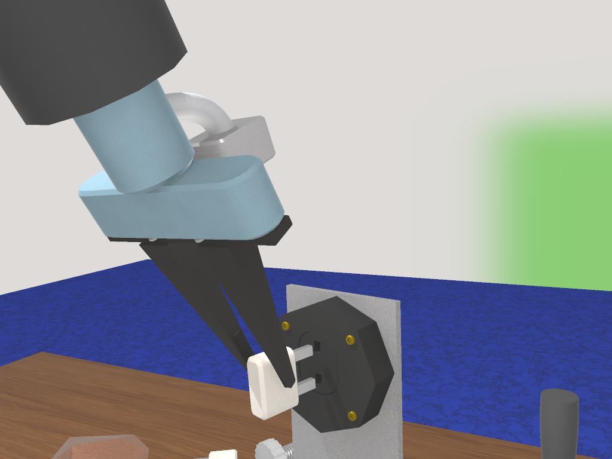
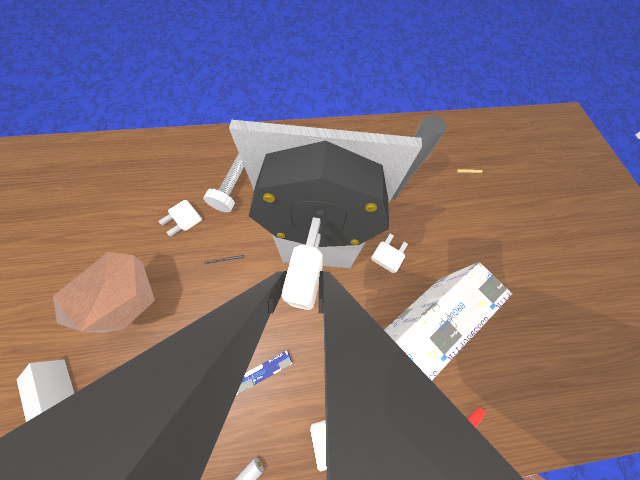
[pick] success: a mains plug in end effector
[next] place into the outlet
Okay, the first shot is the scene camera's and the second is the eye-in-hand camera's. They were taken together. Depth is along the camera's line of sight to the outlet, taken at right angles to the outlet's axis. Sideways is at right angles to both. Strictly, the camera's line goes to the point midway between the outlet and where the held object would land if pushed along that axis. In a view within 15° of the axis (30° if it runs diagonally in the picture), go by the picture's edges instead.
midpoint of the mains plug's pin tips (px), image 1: (312, 366)
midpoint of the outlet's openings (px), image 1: (317, 363)
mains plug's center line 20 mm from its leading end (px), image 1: (288, 375)
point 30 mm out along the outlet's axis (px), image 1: (287, 377)
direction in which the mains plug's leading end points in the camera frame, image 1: [0.74, -0.13, 0.66]
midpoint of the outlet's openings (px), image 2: (318, 219)
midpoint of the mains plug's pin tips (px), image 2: (317, 227)
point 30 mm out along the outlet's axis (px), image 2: (313, 267)
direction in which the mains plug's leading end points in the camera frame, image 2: [0.22, -0.92, 0.33]
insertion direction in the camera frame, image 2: [0.08, -0.93, 0.36]
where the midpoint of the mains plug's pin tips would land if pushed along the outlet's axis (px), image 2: (318, 219)
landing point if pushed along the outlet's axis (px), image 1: (317, 363)

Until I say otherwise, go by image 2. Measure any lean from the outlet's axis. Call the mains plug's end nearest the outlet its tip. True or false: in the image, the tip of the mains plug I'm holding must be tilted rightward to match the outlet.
False

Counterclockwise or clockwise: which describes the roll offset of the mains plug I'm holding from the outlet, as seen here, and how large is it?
Counterclockwise, 2°.

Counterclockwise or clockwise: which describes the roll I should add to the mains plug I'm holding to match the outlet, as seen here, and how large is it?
Clockwise, 2°.
